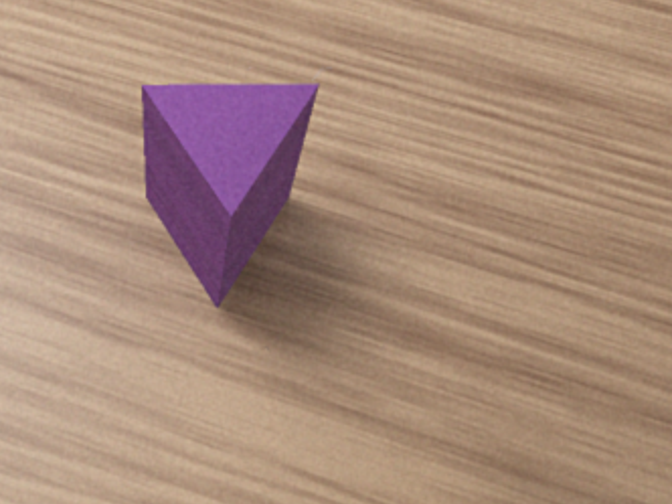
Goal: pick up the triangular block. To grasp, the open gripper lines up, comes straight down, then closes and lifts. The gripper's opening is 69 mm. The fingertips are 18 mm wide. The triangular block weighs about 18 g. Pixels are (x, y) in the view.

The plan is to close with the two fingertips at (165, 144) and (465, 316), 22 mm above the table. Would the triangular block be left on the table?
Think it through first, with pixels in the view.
Way in: a finger hits the triangular block at (151, 100).
Answer: Yes.
